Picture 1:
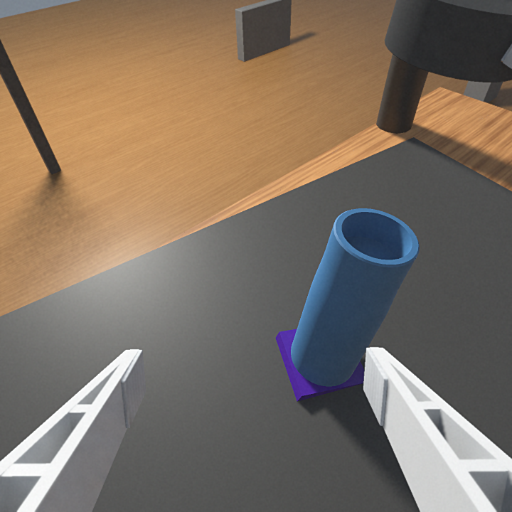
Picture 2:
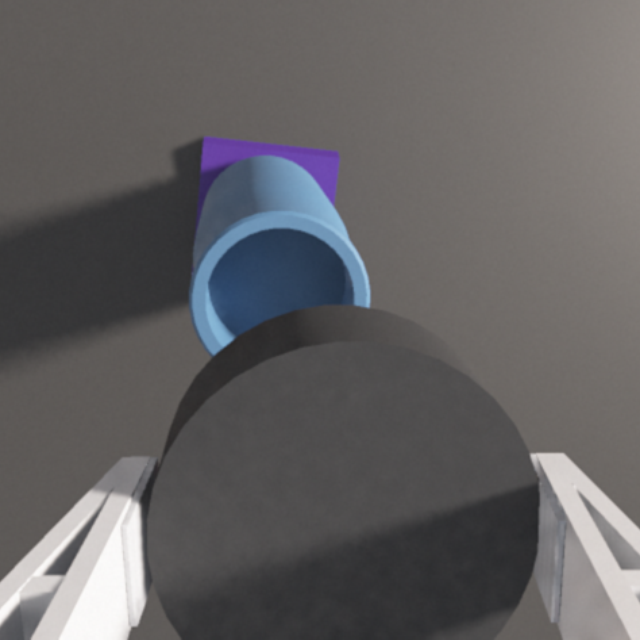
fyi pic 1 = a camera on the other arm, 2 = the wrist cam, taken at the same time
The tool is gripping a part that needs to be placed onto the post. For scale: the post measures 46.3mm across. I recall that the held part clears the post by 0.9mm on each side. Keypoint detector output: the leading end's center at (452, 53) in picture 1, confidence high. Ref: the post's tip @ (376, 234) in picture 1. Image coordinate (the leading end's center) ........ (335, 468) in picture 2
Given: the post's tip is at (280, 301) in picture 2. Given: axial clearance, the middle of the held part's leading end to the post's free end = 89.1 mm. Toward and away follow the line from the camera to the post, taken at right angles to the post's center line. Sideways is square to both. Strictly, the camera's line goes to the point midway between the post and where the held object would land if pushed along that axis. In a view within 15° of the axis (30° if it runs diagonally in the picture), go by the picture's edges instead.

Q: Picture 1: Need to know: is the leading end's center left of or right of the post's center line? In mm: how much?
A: 1.6 mm left
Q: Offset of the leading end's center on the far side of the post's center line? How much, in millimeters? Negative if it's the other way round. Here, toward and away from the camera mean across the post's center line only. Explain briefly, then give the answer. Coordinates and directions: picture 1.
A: Picture 1: leading end at (452, 53), post at (376, 234)
Picture 2: leading end at (335, 468), post at (280, 301)
Let g be the gap along the axis, d the offset away from picture 1's camera, and s the offset to the right in picture 1
s ≈ -1.6 mm
In picture 1 it looks 73.6 mm out along the axis: 0.8 g + 0.6 d = 73.6
In picture 2 it looks 26.6 mm out along the axis: 0.27 g + 0.81 d + 0.51 s = 26.6
Solving: g = 88.8 mm, d = 4.2 mm
So: +4.2
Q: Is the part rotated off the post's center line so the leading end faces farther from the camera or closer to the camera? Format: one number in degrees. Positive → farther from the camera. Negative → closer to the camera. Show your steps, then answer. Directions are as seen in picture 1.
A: If it were straight, the part would be seen about 77° from end-on
It's seen about 74° from end-on
Its tail end leans 77 - 74 = 3° closer to the camera, so its leading end points farther from the camera
So: +3
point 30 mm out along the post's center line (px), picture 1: (397, 187)
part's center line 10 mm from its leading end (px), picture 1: (464, 23)
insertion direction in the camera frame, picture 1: [-0.11, 0.70, 0.70]
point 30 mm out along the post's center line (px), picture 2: (287, 337)
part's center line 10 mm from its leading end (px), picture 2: (341, 498)
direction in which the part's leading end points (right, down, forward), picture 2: [-0.10, -0.17, 0.98]
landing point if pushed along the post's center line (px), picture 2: (296, 308)
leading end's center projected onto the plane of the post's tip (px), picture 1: (375, 229)
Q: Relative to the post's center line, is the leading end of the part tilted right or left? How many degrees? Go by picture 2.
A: 1 deg right
